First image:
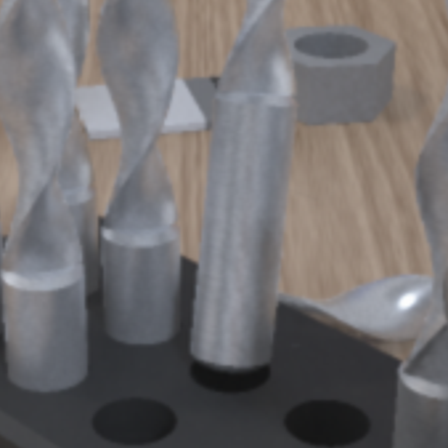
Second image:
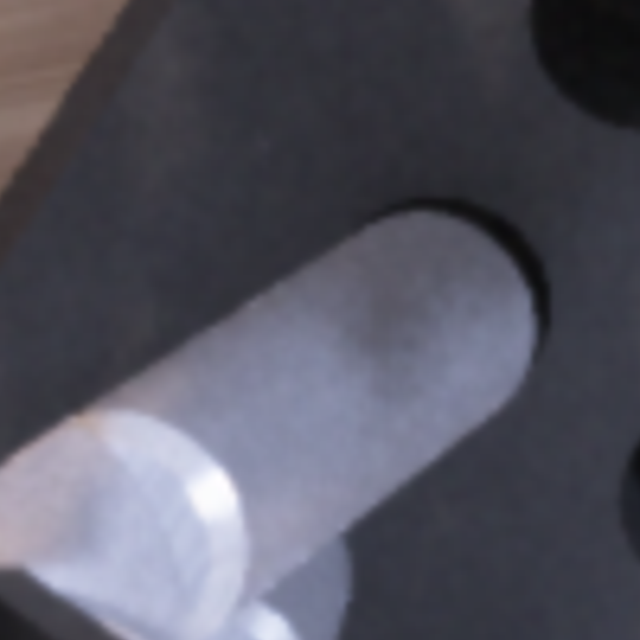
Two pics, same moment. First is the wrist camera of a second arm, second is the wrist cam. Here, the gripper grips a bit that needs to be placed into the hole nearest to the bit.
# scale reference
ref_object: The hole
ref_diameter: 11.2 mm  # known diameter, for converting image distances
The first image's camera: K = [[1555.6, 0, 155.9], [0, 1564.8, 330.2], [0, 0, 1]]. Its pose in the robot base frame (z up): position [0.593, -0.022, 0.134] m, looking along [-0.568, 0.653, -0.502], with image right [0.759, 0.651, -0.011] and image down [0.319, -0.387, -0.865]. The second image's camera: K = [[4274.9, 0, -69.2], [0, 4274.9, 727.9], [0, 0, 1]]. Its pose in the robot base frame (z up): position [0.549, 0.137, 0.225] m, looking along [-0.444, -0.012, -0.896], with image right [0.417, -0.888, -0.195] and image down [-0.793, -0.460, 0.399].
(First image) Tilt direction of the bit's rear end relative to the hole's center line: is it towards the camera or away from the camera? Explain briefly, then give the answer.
If it were straight, the bit would be seen about 59° from end-on
It's seen about 75° from end-on
Its rear end leans 75 - 59 = 16° away from the camera, so its leading end points towards the camera
Answer: away

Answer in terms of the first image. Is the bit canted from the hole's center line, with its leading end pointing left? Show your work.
Leading end at [229, 362]
30 mm back along its center line: [251, 142]
If it were straight, that would be at [232, 159]
The difference has a component of 19.0 px right
At about 7.74 px/mm, that's 19.0 / 7.74 = 2.5 mm
Its rear end leans asin(2.5 / 30) = 5° that way, so its leading end points left
Answer: yes

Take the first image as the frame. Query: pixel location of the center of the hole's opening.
[230, 371]

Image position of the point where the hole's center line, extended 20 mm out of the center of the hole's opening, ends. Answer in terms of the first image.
[231, 239]

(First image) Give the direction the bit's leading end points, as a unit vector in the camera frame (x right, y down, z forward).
[-0.08, 0.96, 0.25]

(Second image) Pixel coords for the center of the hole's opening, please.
[437, 306]

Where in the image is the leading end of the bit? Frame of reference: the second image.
[436, 315]

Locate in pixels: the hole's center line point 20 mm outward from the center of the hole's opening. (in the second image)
[398, 442]

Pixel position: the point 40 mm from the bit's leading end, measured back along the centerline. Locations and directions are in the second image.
[82, 567]

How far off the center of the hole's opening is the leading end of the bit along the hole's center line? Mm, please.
1.4 mm

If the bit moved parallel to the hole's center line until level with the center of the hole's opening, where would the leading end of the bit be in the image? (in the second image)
[439, 306]

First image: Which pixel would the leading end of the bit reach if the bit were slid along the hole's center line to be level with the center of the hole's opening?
[229, 371]
